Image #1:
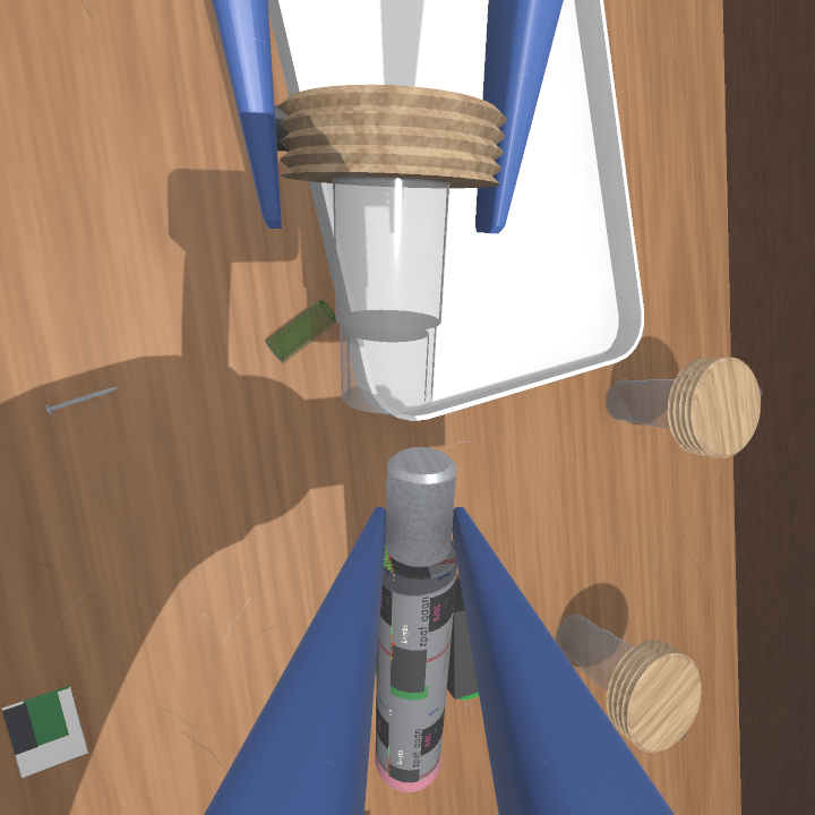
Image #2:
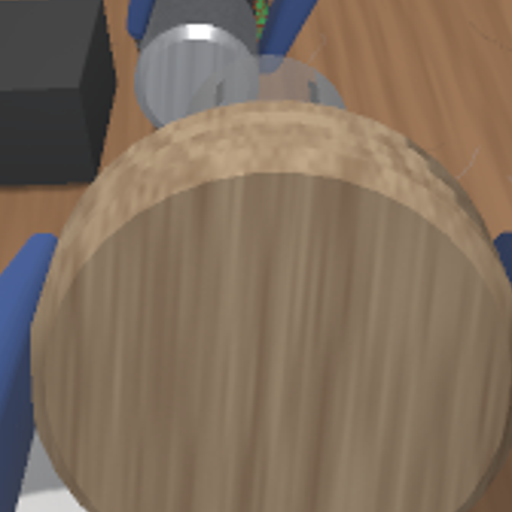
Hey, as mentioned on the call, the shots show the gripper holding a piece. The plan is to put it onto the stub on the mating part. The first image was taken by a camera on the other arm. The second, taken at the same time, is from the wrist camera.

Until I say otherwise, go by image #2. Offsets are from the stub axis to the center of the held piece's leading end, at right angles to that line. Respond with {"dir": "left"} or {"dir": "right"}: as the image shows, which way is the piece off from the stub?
{"dir": "right"}
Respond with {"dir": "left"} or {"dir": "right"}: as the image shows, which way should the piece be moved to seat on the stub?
{"dir": "left"}
